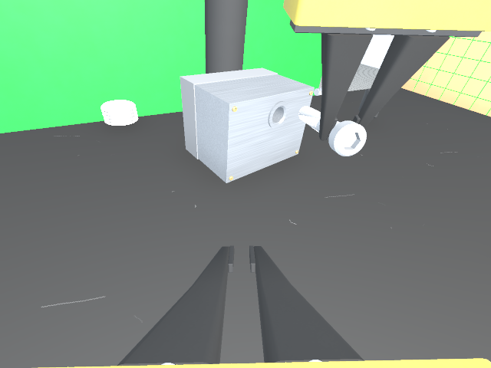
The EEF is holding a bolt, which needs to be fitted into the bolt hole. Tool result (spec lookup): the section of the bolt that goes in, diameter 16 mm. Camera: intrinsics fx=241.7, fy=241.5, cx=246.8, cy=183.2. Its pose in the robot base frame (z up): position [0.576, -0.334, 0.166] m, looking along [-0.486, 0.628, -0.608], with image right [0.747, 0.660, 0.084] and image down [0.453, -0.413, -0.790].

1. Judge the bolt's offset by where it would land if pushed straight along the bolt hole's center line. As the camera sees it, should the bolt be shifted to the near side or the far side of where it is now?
the near side
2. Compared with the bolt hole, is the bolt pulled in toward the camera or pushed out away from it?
Pushed out
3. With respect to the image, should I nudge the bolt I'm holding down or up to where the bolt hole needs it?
down
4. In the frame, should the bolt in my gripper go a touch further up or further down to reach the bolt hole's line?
down
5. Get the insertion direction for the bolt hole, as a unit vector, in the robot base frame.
[-0.99, 0.16, 0.00]
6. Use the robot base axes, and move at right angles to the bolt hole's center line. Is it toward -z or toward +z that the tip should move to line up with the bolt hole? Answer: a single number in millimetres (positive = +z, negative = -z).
-6.4
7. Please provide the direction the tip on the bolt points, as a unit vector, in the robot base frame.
[-0.74, 0.65, -0.18]
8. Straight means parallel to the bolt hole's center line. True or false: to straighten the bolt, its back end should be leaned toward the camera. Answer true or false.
false
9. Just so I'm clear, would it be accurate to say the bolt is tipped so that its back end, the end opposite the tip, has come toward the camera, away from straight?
Yes
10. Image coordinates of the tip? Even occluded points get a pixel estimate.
(305, 113)
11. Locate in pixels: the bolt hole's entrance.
(279, 115)
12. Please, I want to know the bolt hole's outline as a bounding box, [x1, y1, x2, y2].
[273, 107, 285, 123]
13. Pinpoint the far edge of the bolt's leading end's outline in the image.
(310, 116)
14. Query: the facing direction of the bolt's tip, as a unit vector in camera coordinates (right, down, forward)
[-0.14, -0.47, 0.87]
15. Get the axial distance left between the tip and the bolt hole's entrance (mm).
19.5
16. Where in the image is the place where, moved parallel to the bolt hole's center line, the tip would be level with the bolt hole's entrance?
(291, 107)
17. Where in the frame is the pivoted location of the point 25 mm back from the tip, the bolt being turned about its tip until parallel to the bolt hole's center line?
(324, 121)
